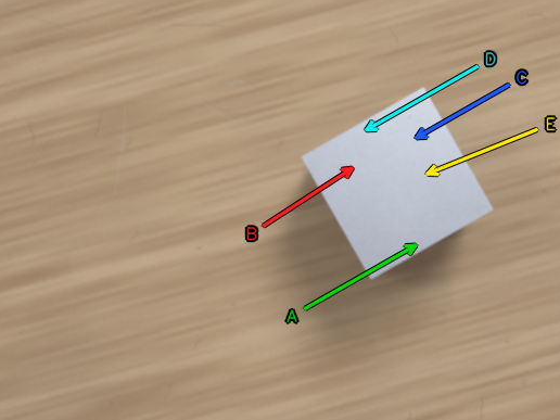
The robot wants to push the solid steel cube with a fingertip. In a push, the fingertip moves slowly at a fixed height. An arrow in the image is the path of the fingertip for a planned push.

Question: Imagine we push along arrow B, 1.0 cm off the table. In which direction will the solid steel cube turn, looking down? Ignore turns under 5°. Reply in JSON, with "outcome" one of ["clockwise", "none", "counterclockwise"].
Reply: {"outcome": "clockwise"}
